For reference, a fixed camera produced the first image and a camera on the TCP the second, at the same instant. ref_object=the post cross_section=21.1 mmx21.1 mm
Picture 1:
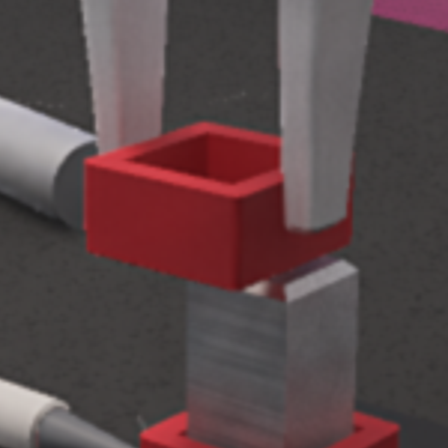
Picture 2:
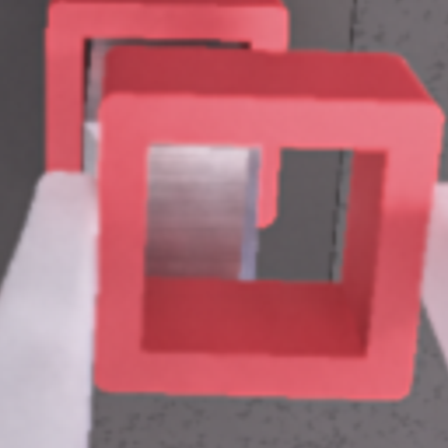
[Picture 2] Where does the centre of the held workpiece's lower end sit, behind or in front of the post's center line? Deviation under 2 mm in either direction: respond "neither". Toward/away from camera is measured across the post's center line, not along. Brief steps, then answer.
Picture 2: leading end at [246, 187], post at [171, 213]
Picture 1: leading end at [218, 247], post at [273, 262]
Let g be the gap along the axis, d the offset away from picture 2's camera, and s the offset to the right in picture 2
s ≈ 9.0 mm
In picture 2 it looks -2.4 mm out along the axis: 0.43 g + 0.9 d - 0.07 s = -2.4
In picture 1 it looks 2.4 mm out along the axis: 0.95 g + 0.29 d + 0.14 s = 2.4
Solving: g = 2.1 mm, d = -3.0 mm
Final answer: in front
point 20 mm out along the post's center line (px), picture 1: [275, 151]
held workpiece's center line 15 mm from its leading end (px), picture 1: [219, 164]
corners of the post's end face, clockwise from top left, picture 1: [203, 264], [262, 240], [343, 260], [284, 285]
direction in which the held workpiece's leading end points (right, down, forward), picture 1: [0.03, 0.95, 0.31]
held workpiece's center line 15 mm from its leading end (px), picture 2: [259, 247]
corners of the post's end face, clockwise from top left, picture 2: [101, 145], [248, 148], [240, 279], [98, 276]
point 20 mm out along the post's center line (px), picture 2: [178, 299]
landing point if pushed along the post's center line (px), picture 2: [244, 179]
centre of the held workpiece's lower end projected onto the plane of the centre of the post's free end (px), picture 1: [218, 259]
